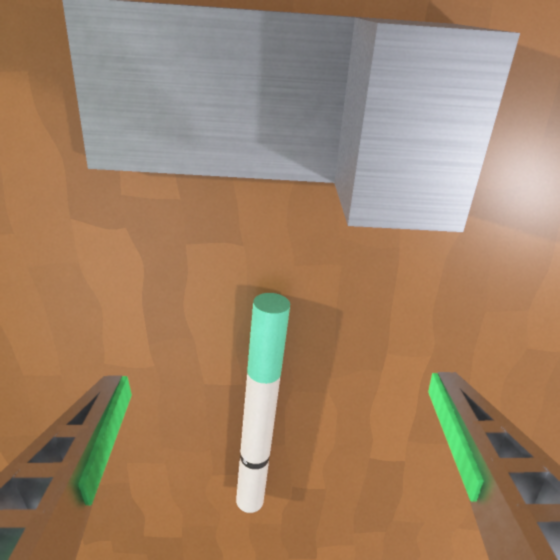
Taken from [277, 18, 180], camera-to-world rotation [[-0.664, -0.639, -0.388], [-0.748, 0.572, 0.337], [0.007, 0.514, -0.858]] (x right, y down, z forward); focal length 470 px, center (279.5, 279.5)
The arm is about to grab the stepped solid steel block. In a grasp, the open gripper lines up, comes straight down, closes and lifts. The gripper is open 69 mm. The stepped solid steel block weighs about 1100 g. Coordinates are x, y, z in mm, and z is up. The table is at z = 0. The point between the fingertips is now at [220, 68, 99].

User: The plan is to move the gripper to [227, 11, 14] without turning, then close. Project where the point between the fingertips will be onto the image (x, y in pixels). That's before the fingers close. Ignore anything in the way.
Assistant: [390, 111]

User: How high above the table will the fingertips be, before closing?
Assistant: 14 mm

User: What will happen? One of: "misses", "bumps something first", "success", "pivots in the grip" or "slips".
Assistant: success

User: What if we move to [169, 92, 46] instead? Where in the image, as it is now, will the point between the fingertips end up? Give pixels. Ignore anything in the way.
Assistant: [321, 389]

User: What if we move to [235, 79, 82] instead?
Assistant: [209, 325]
